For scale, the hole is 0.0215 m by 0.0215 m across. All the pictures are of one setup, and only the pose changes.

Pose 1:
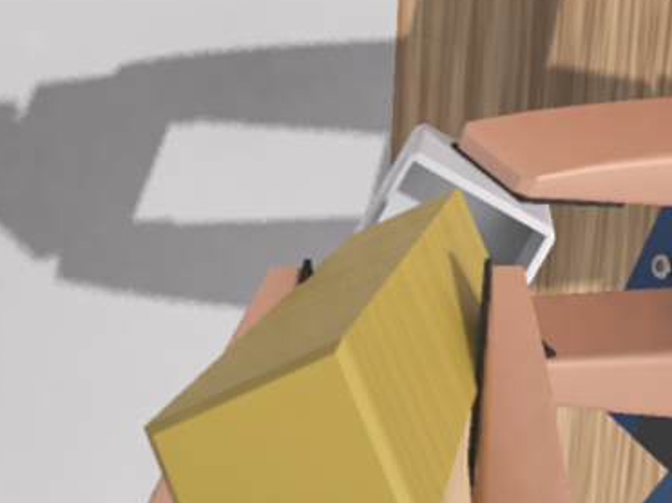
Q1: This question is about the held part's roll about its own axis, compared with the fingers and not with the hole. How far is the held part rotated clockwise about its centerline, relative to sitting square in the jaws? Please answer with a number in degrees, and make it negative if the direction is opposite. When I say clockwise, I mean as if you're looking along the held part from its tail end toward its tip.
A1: -24
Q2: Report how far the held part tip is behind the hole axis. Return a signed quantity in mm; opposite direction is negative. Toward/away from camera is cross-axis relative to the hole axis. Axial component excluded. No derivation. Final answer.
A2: -2

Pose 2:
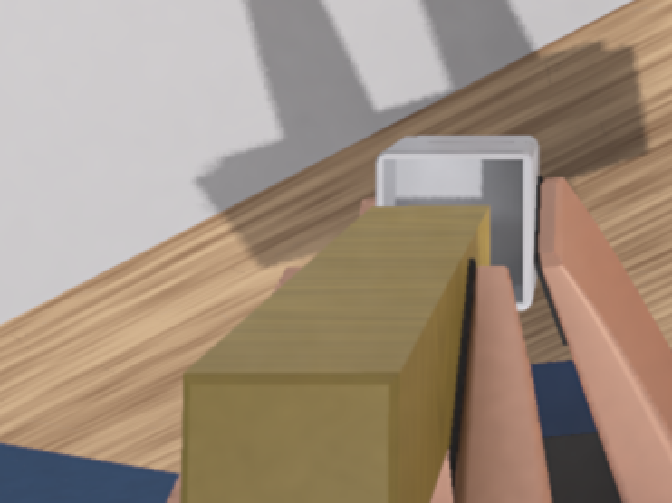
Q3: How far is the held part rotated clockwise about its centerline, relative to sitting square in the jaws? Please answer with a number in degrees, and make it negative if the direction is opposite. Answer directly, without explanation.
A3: 0
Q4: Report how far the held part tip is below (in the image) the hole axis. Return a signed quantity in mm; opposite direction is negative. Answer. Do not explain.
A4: 0

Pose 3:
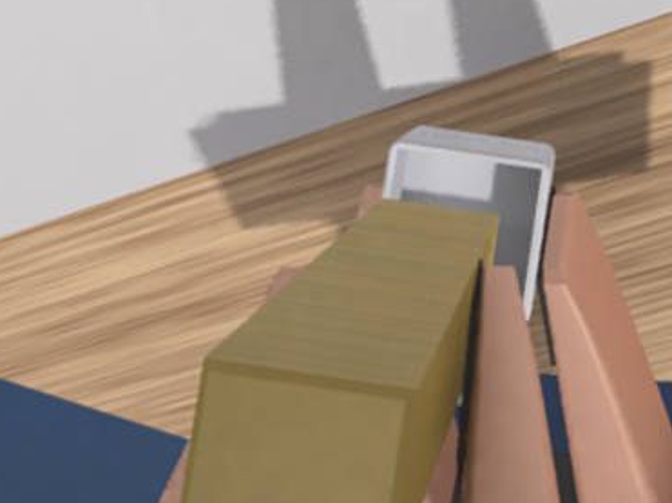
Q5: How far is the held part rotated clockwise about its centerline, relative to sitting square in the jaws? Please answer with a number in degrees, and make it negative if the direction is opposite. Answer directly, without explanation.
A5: 8
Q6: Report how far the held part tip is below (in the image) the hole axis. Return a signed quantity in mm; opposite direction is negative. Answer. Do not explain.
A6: 1

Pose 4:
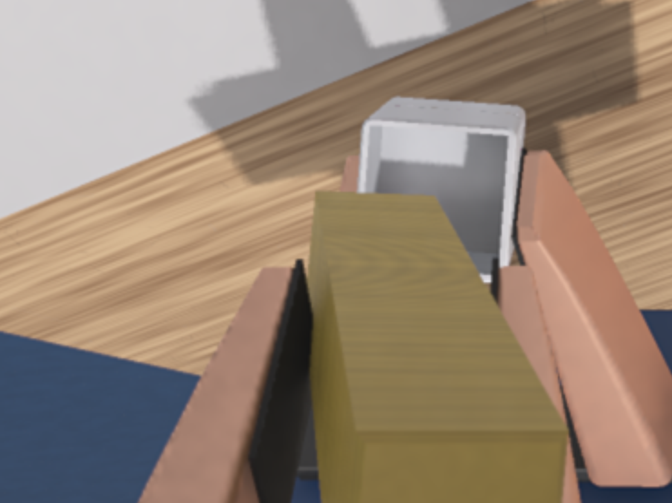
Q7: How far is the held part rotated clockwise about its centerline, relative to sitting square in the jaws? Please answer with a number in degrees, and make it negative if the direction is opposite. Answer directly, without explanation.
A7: 6
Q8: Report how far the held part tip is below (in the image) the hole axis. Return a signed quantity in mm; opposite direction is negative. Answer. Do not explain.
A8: 0

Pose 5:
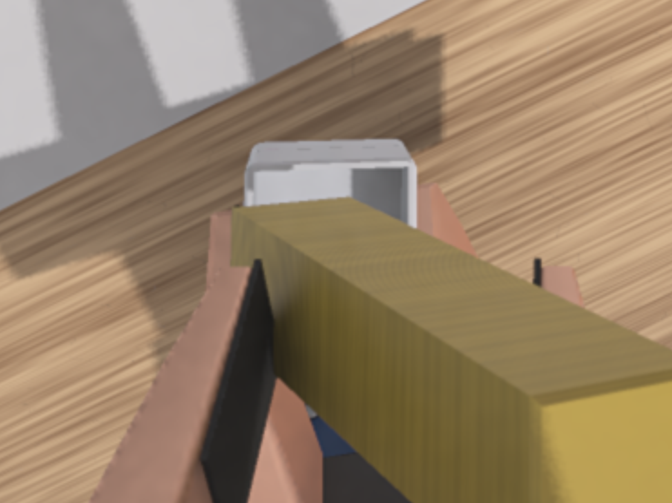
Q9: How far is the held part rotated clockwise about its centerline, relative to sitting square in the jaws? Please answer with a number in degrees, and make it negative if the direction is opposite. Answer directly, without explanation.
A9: 1
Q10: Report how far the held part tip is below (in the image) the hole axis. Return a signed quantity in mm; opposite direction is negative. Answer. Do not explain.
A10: -1

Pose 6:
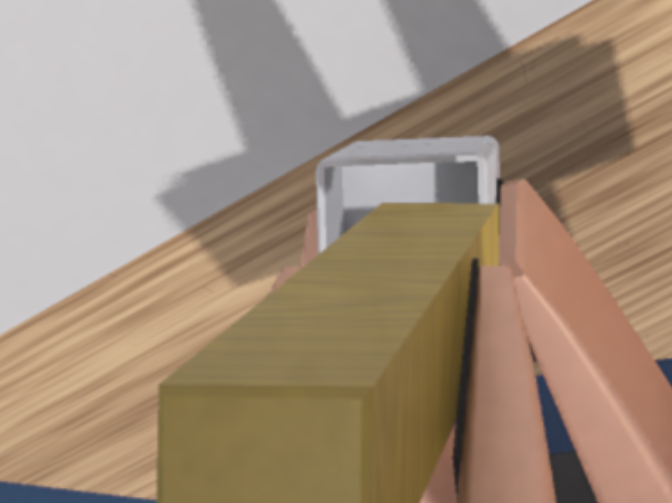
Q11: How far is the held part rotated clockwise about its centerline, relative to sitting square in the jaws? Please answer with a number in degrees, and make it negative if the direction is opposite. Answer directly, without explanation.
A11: 0
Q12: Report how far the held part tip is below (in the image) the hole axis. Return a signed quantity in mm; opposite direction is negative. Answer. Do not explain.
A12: 1

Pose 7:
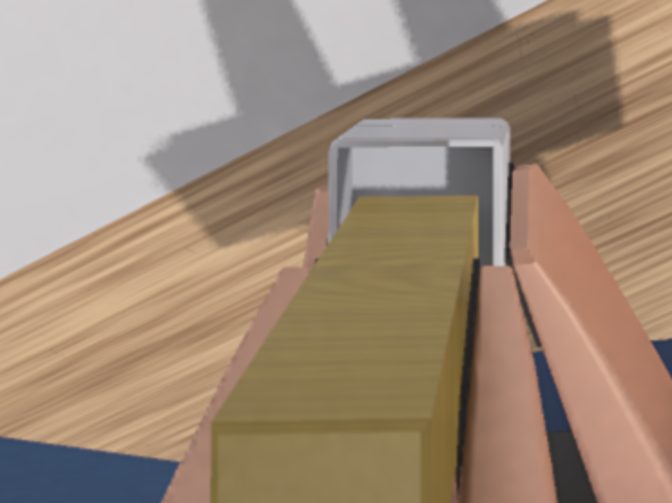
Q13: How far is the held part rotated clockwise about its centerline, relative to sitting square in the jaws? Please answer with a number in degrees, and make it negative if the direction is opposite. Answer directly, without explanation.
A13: 0
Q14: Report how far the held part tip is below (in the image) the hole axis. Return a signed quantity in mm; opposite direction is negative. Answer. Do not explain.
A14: 2

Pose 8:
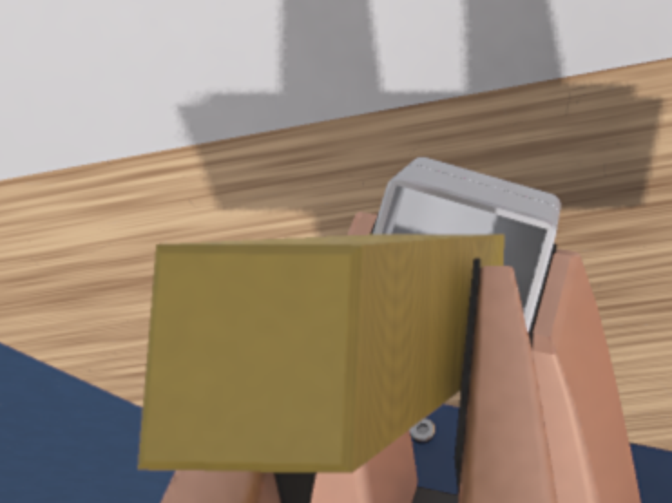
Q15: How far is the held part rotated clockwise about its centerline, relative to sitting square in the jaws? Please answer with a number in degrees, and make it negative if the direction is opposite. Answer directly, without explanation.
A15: 0
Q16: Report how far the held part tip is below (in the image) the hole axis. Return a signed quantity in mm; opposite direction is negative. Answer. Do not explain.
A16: 0
